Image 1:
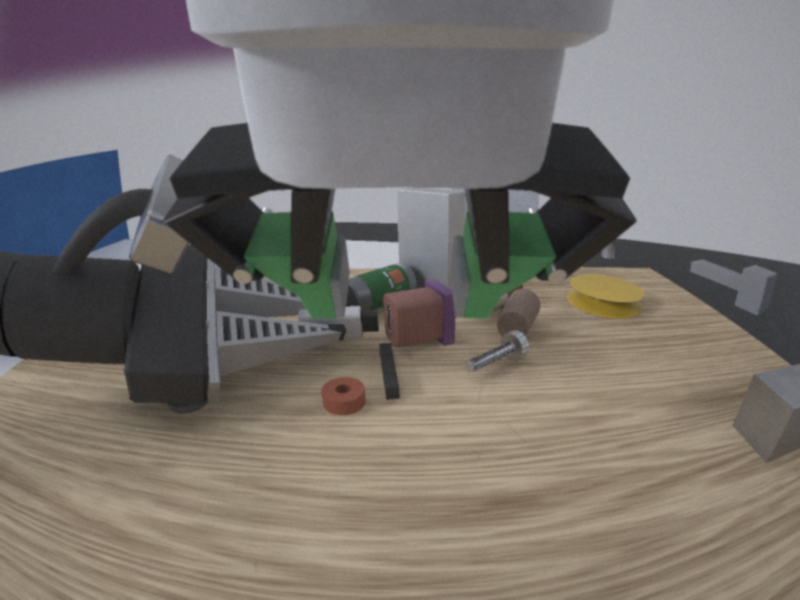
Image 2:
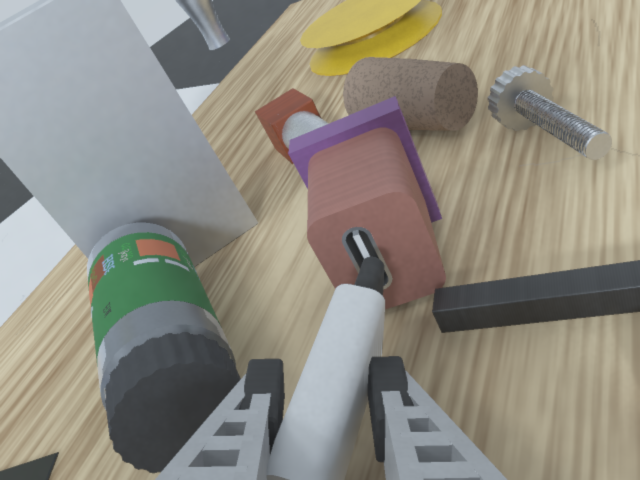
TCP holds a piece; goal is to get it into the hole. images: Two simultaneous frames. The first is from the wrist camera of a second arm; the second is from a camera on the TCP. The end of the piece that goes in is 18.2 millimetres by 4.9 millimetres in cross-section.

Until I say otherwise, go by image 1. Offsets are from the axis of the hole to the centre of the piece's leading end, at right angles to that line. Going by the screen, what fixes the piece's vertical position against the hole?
Bring it higher
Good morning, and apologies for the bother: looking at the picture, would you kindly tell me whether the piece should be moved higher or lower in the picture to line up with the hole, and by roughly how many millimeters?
Higher, by 1 mm
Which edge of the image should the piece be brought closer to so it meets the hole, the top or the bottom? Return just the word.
top
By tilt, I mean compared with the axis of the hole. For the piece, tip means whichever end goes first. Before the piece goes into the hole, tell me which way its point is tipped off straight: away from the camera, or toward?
Toward
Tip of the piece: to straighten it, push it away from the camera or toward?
Away
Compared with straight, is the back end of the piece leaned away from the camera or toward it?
Away from the camera
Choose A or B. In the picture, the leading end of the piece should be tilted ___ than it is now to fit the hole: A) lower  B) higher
B
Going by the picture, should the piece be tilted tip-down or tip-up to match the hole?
tip-up
